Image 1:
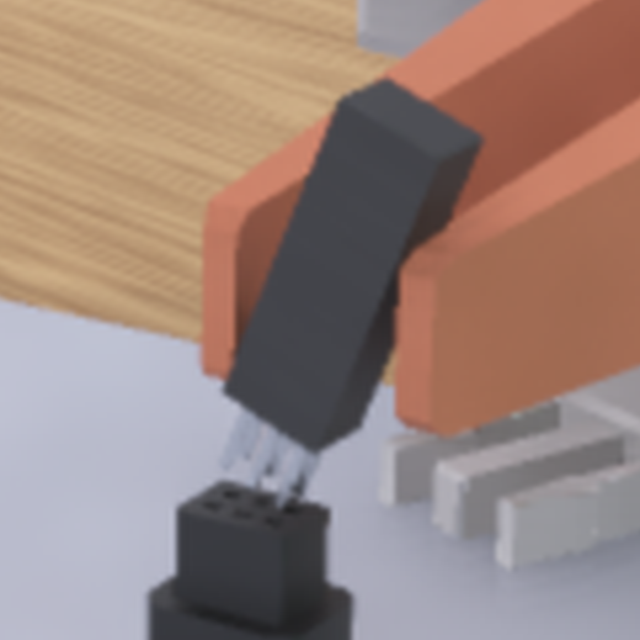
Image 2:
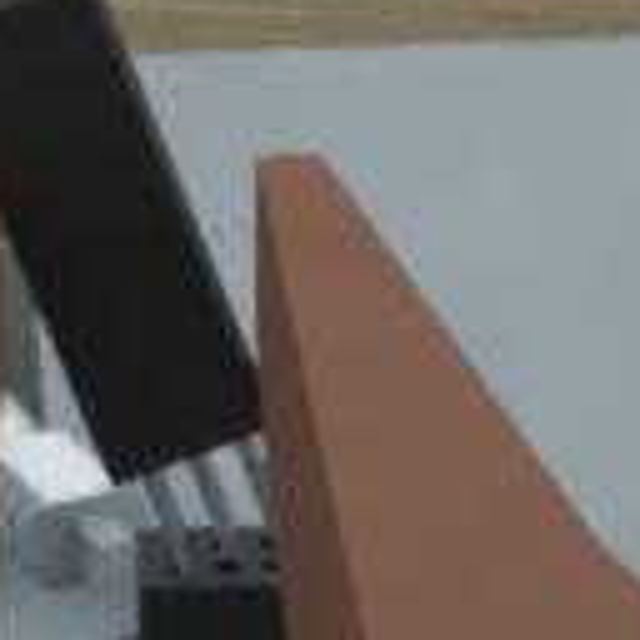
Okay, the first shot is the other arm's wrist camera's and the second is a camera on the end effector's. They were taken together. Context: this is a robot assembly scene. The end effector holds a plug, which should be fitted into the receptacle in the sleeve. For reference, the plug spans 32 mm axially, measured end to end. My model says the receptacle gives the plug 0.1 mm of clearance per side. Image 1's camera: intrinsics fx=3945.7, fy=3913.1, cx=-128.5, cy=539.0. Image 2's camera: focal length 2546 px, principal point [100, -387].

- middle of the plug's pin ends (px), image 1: [261, 480]
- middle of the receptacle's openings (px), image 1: [253, 507]
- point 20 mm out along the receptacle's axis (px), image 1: [260, 249]
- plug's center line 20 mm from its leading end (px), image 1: [354, 257]
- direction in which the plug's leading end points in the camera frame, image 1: [-0.27, 0.78, 0.57]
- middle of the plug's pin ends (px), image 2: [231, 539]
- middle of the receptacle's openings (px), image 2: [225, 555]
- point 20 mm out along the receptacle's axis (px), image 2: [220, 192]
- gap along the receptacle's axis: 1.6 mm
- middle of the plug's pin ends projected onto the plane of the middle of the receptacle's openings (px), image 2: [231, 568]
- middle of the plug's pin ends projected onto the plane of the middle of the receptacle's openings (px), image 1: [261, 500]
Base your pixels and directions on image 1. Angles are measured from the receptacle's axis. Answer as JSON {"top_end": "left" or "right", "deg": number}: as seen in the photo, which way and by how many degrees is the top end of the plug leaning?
{"top_end": "right", "deg": 17}
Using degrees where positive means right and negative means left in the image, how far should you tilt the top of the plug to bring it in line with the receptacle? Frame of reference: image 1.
-17°
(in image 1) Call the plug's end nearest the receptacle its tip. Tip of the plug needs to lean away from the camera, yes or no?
No
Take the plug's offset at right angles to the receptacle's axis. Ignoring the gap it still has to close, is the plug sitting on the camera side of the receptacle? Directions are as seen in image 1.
No
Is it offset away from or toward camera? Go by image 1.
Away
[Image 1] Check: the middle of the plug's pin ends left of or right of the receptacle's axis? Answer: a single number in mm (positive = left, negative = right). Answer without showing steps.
-0.6
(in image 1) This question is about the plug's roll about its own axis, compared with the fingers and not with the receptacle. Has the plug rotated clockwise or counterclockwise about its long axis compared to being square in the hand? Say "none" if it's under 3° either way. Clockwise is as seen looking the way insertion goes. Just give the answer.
none
